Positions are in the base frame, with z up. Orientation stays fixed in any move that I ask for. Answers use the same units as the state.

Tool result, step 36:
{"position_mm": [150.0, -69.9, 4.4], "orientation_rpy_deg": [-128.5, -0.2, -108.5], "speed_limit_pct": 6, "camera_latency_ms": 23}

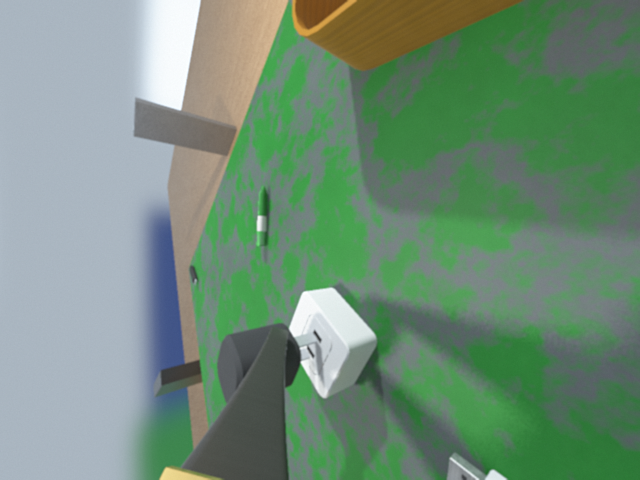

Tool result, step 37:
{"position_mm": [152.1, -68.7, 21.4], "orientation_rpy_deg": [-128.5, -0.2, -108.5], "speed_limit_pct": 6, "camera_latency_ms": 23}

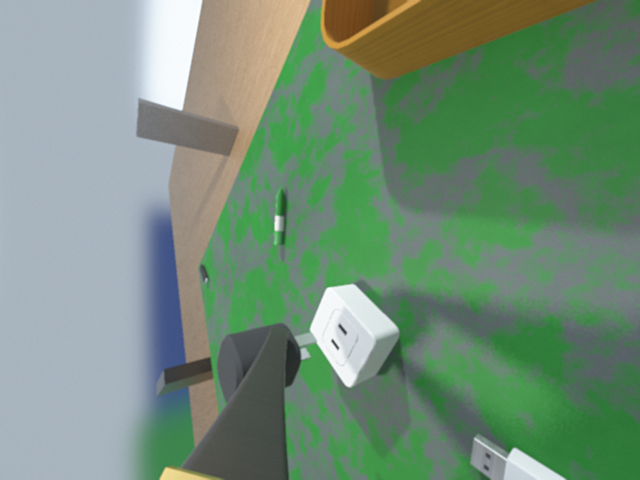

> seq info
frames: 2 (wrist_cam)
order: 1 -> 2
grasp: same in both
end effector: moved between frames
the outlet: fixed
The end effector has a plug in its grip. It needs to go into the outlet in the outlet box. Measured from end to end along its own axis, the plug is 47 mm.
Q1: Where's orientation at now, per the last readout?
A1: [-128.5, -0.2, -108.5]
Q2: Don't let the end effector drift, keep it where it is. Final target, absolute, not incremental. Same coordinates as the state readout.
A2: [152.1, -68.7, 21.4]
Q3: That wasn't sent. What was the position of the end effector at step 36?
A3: [150.0, -69.9, 4.4]
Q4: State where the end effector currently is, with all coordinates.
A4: [152.1, -68.7, 21.4]
